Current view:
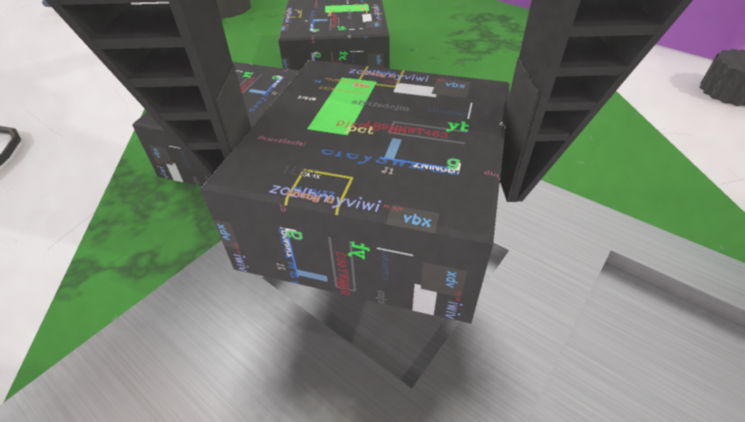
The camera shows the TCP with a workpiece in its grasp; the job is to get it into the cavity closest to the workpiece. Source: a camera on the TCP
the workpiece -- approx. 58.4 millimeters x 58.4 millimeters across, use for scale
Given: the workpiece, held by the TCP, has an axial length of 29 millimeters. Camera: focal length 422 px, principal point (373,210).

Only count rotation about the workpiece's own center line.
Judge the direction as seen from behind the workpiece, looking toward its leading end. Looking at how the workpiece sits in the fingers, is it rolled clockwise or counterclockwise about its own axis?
clockwise
